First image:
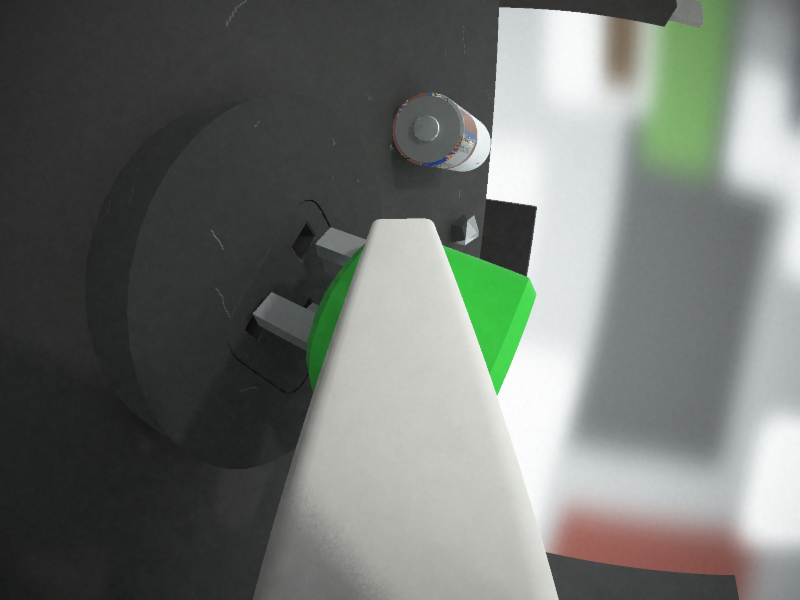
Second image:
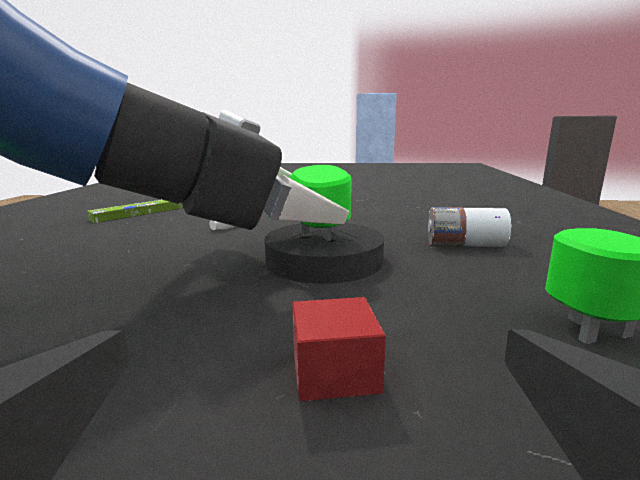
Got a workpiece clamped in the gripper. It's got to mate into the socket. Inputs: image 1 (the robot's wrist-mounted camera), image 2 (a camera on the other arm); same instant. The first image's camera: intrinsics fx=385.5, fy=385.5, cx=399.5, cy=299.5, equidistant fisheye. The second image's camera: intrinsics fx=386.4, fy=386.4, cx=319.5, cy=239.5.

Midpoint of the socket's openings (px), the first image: (300, 300)
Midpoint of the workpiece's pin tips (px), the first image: (303, 298)
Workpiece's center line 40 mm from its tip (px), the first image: (459, 368)
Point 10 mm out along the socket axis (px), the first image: (334, 309)
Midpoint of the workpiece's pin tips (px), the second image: (322, 234)
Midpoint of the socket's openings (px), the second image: (324, 237)
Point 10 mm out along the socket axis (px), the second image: (324, 225)
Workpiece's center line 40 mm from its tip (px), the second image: (320, 185)
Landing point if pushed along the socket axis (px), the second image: (322, 237)
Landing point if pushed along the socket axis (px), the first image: (296, 297)
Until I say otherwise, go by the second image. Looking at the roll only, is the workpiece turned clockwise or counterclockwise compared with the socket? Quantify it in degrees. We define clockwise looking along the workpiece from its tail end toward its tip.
Clockwise, 10°
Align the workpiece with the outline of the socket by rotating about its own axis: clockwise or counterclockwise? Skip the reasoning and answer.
Counterclockwise
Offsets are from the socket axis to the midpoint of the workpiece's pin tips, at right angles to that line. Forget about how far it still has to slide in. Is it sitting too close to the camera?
No
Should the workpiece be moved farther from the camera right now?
No
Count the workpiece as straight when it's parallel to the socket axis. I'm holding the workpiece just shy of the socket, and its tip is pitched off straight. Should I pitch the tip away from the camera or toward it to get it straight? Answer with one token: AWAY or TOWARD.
TOWARD
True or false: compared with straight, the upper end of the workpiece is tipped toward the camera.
True
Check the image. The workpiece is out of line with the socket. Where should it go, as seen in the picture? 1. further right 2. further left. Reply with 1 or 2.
1
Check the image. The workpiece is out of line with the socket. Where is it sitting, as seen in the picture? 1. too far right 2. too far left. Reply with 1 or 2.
2
